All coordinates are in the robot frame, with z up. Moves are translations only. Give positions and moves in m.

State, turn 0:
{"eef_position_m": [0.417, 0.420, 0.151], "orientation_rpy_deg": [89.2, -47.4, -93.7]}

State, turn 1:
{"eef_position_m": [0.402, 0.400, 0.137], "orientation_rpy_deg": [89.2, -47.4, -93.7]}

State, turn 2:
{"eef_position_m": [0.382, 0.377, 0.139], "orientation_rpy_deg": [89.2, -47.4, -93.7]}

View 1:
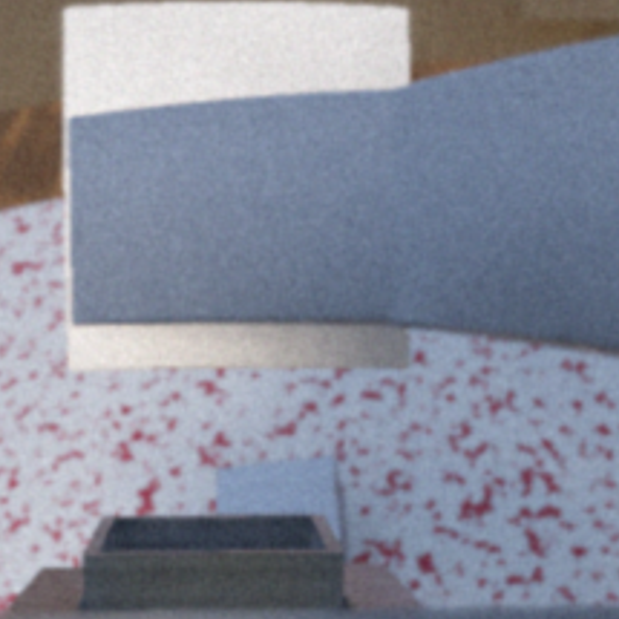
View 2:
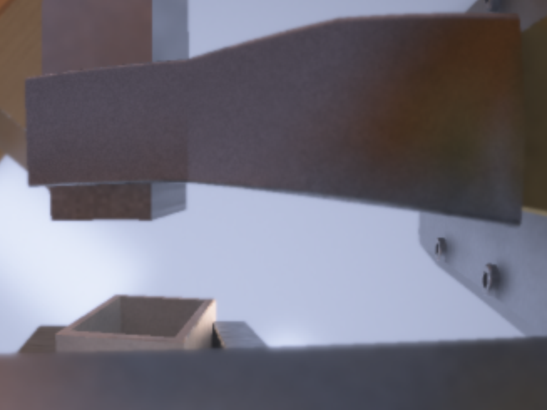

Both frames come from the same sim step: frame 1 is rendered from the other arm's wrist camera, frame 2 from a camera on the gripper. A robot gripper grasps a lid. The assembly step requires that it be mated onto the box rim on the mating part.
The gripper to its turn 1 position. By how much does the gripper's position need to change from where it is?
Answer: [0.020, 0.023, -0.002]
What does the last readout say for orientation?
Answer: [89.2, -47.4, -93.7]
